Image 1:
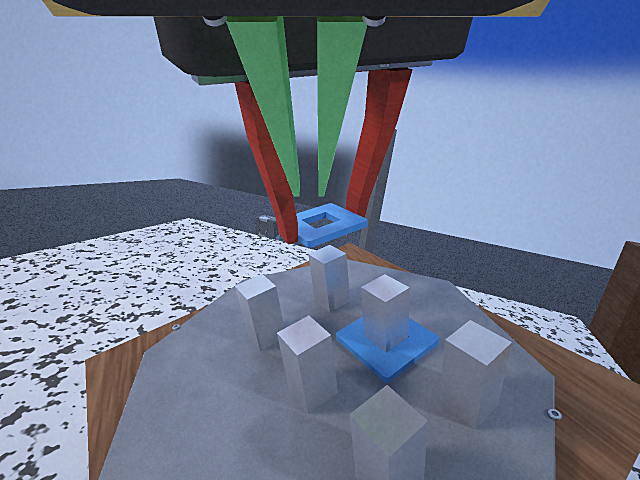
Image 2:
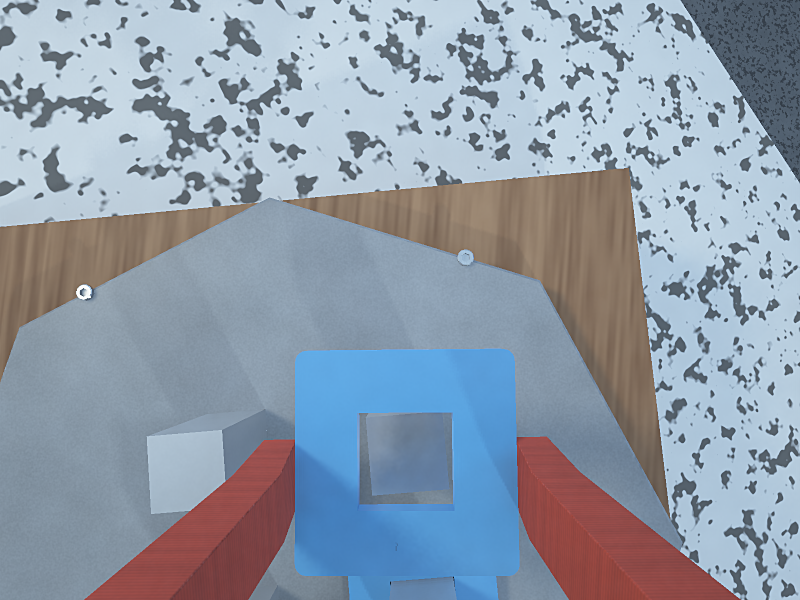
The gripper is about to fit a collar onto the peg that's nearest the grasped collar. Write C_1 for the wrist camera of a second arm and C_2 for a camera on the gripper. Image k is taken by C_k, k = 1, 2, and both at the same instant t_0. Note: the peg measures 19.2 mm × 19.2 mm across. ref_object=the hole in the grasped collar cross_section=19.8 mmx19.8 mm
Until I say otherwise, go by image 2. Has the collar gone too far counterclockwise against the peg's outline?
No

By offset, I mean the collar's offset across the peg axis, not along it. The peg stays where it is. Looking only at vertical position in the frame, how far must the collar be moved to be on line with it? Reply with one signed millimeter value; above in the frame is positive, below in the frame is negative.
-3.4 mm
